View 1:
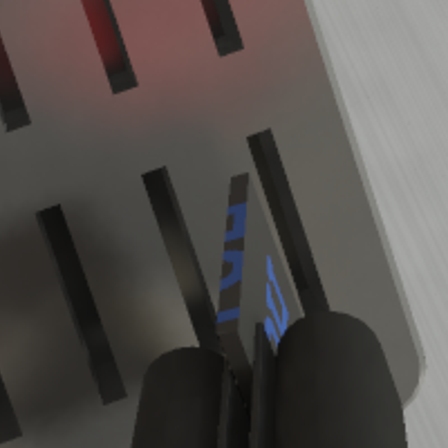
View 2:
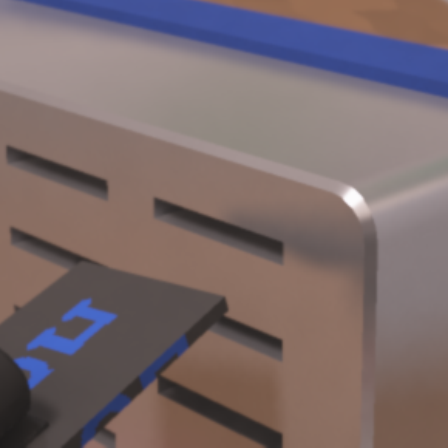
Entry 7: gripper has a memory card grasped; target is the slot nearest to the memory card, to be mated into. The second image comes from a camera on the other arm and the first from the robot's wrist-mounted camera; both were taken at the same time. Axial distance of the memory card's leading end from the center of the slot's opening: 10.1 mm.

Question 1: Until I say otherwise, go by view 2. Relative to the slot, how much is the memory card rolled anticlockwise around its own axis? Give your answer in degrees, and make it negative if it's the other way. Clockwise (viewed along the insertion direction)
1
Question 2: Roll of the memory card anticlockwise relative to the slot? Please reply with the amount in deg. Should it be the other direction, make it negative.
1
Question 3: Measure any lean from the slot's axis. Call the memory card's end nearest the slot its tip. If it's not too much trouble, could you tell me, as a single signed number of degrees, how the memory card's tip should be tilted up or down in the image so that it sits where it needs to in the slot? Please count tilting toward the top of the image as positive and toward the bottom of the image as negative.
-18°
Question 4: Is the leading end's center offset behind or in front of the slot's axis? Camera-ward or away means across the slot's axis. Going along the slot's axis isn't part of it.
Behind
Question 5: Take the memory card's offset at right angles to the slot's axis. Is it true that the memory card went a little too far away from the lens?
Yes
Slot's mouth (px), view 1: (290, 229)
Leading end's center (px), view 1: (274, 267)
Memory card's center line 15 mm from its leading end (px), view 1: (272, 340)
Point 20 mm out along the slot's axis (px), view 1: (333, 279)
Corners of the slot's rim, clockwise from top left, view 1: (245, 136), (270, 128), (333, 320), (309, 329)
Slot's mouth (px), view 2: (215, 229)
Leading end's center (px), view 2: (153, 283)
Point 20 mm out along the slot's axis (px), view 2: (84, 274)
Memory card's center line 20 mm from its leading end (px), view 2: (32, 386)
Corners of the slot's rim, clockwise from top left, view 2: (153, 196), (283, 242), (283, 265), (153, 218)
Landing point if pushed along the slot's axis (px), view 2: (216, 261)
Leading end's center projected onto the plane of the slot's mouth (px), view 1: (256, 242)
